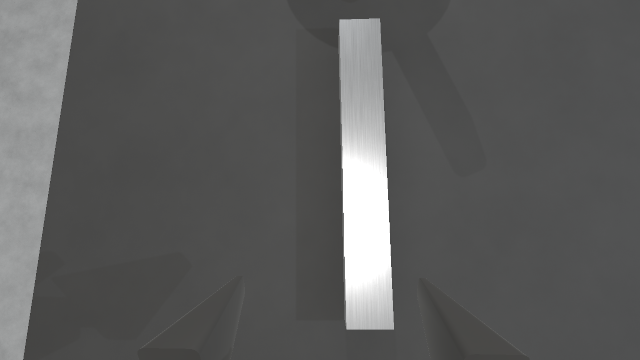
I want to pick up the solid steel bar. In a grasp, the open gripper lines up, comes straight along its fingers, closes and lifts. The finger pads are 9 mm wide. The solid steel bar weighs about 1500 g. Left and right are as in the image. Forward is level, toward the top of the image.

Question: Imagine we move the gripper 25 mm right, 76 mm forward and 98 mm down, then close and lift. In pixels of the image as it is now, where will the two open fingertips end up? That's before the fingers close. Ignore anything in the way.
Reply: [312, 163] and [412, 163]

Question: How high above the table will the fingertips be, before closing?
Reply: 10 mm

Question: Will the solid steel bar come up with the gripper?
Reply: Yes.
